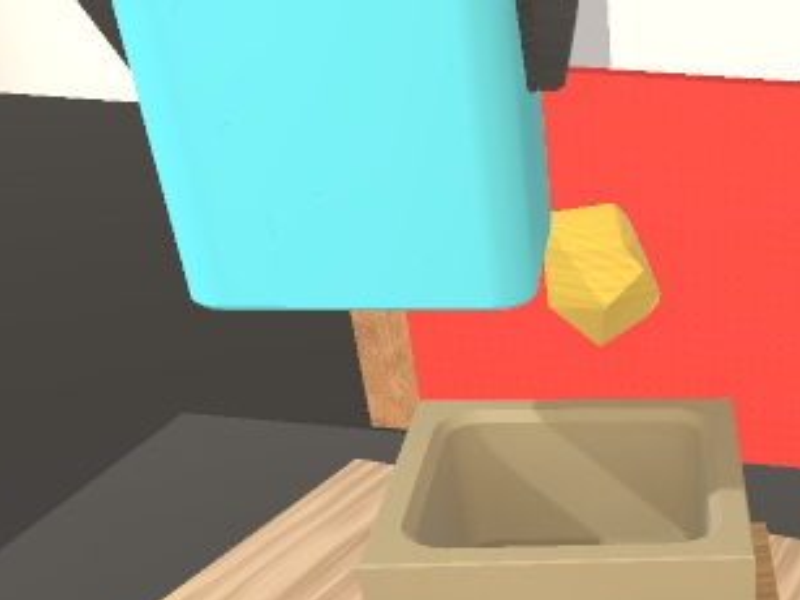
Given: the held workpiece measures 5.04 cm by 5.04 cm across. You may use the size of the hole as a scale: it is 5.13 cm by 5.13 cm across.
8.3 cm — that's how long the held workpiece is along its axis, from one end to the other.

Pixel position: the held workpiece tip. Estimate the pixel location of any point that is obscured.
(390, 258)
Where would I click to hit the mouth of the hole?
(570, 470)
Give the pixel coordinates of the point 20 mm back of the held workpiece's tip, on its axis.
(369, 130)
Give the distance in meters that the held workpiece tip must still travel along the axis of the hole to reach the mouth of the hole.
0.040 m
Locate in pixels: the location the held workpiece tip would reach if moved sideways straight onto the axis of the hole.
(552, 258)
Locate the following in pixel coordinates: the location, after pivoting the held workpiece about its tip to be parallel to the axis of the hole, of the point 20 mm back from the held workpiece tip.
(369, 130)
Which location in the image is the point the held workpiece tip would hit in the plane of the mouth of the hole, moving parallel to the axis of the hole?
(425, 473)
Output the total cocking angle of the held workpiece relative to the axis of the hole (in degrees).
0
